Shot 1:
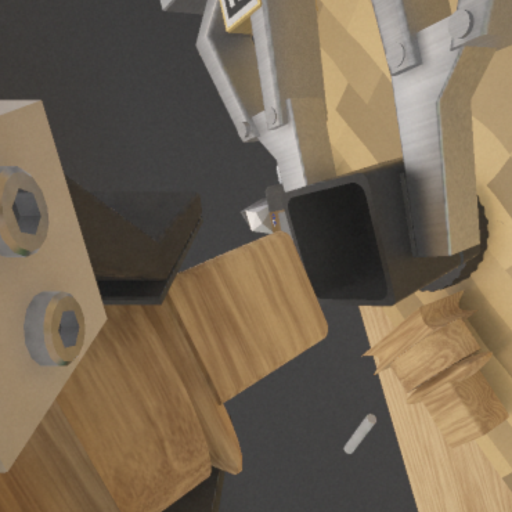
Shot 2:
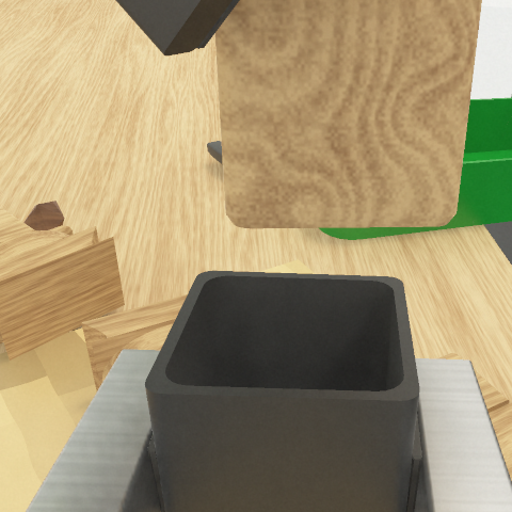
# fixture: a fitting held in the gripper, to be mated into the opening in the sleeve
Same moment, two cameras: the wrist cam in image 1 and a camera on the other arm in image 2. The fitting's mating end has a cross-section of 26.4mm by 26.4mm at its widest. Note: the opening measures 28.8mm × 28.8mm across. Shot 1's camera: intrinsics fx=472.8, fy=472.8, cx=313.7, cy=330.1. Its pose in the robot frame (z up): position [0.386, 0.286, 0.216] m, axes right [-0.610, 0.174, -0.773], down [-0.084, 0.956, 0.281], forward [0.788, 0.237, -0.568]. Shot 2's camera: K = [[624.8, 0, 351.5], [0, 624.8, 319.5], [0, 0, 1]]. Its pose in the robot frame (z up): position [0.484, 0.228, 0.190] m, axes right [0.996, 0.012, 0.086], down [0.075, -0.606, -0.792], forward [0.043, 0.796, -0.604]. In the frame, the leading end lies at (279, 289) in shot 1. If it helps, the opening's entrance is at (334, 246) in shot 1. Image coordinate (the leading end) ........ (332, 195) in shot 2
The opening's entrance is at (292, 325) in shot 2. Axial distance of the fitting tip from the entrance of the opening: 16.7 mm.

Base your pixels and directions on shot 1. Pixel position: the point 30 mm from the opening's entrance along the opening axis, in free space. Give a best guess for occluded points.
(240, 287)
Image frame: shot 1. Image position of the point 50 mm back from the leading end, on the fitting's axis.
(81, 393)
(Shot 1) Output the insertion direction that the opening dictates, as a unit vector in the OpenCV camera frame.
[0.71, -0.40, 0.57]
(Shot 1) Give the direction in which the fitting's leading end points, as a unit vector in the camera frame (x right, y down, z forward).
[0.70, -0.44, 0.56]
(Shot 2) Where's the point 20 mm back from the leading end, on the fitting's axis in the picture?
(337, 25)
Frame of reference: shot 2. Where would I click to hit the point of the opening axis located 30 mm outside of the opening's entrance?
(289, 94)
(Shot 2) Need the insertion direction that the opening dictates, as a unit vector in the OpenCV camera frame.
[-0.04, 0.86, 0.50]
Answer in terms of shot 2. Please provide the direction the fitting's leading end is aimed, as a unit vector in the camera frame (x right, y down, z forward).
[-0.04, 0.88, 0.47]
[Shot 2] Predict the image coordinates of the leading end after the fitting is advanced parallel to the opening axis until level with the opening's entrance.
(330, 307)
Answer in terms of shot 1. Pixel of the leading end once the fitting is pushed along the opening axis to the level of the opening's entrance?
(327, 267)
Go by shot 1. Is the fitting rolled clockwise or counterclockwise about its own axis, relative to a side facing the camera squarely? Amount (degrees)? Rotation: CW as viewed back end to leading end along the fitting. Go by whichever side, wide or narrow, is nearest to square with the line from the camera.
Clockwise, 8 degrees
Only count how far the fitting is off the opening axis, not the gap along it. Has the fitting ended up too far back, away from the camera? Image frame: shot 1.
Yes
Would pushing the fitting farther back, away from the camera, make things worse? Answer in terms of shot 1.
Yes
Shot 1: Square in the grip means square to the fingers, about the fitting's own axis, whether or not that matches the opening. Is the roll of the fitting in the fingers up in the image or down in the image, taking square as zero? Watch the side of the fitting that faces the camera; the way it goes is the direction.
Up
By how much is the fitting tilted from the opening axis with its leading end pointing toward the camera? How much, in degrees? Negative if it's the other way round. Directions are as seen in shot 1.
1
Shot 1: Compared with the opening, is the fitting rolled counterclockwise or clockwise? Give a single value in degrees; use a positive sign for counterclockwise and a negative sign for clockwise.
8
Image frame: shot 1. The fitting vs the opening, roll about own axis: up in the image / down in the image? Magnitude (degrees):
Up, 8 degrees
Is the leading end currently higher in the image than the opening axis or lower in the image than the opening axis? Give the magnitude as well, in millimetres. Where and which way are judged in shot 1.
Lower, 4.1 mm
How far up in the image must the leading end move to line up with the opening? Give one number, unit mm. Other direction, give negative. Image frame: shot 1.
4.1
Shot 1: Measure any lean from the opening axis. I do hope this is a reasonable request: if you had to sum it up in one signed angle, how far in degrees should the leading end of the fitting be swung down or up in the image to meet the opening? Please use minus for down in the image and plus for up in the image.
-2°
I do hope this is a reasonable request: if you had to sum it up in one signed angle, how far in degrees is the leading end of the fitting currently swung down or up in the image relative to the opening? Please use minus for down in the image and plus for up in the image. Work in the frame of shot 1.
+2°
